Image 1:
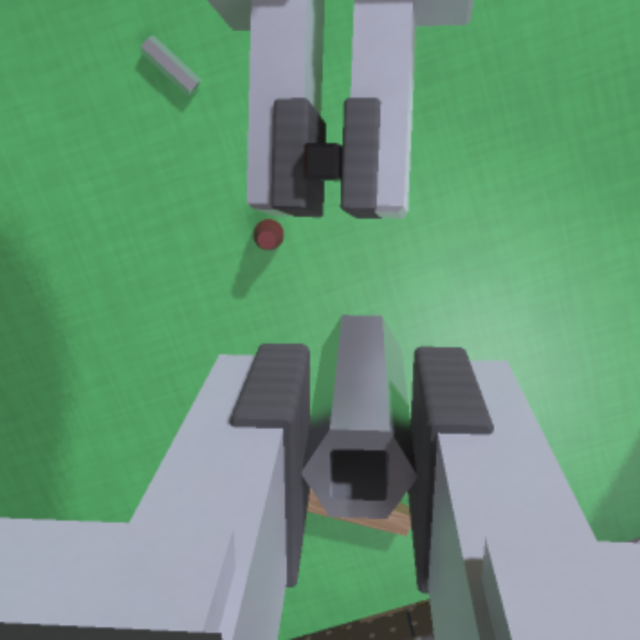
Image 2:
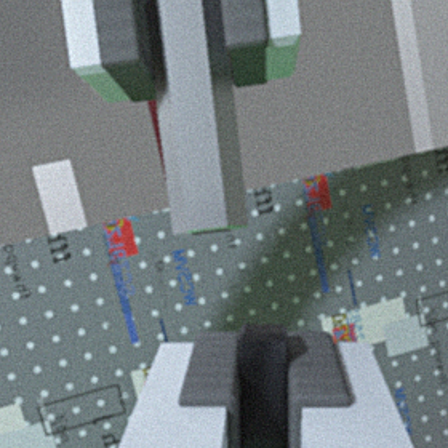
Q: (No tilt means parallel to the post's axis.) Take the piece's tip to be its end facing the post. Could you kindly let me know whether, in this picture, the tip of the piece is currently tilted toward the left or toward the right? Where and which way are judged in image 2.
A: The tip is tilted toward the right.
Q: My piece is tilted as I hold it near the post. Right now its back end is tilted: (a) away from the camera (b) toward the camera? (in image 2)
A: a
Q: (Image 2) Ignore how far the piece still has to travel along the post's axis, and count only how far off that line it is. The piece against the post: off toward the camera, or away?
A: away
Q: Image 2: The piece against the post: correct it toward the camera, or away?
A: toward the camera
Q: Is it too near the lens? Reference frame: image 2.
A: No
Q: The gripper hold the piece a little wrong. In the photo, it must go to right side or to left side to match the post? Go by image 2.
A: Right side
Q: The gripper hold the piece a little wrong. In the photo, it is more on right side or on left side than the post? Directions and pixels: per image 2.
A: Left side
